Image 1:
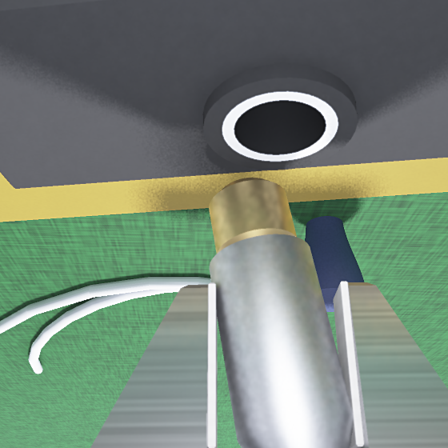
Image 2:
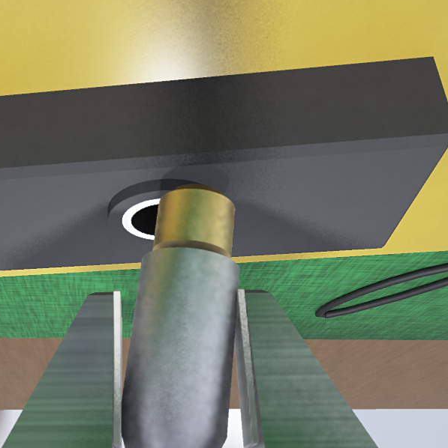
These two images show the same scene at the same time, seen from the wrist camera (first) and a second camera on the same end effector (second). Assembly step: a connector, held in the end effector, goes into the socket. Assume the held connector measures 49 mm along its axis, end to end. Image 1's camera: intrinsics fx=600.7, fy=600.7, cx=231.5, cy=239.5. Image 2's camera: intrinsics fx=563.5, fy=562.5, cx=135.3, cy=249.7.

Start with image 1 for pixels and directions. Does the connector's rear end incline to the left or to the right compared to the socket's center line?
right

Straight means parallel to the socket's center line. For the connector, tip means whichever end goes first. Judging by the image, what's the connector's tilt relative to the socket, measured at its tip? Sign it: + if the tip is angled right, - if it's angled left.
-9°

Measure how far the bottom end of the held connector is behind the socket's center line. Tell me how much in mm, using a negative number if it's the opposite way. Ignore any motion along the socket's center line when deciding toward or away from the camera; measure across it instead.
+14.7

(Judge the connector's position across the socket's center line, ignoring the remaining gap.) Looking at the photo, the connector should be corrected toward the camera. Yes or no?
Yes

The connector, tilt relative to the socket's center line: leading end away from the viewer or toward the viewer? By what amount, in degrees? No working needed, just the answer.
away, 4 deg

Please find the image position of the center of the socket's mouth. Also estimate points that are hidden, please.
(279, 129)

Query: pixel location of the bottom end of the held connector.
(245, 193)

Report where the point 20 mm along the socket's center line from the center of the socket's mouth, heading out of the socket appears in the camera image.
(286, 241)

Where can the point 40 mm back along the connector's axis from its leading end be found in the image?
(292, 413)

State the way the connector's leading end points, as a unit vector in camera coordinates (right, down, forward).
[-0.16, -0.86, 0.49]

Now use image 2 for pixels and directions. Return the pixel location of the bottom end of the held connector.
(197, 196)

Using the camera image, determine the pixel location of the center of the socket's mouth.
(165, 220)

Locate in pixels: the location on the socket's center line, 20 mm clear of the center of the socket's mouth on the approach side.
(168, 308)

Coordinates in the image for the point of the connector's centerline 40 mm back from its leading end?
(173, 415)

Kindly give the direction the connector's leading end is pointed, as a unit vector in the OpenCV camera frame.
[0.14, -0.92, 0.36]

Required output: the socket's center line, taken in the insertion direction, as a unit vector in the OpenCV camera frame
[-0.01, -0.90, 0.43]

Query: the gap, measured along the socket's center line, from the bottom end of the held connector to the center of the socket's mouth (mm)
3.2 mm

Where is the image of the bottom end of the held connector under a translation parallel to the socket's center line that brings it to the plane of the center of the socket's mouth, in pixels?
(196, 182)

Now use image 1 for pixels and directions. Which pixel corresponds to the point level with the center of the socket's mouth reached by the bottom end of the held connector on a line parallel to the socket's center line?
(245, 178)

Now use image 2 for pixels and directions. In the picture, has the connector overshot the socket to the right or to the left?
It has overshot to the right.
